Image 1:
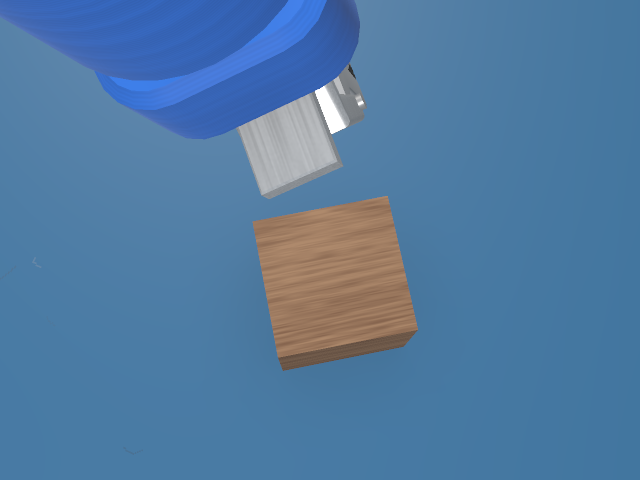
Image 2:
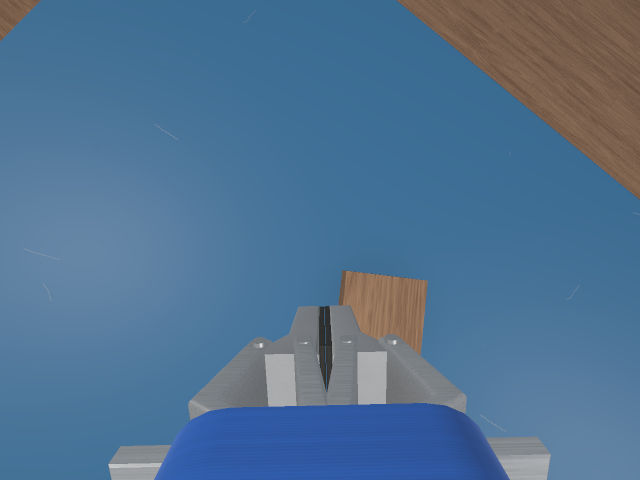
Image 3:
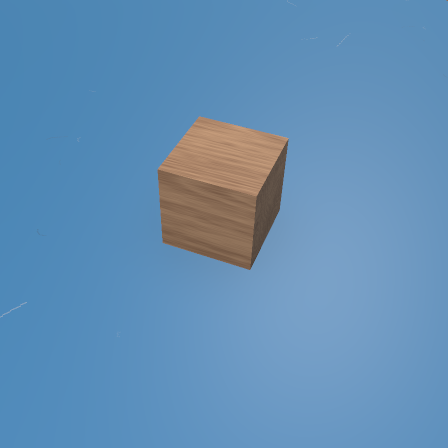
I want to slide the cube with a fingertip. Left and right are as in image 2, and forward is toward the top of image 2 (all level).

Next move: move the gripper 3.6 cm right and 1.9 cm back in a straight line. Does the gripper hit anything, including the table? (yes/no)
no
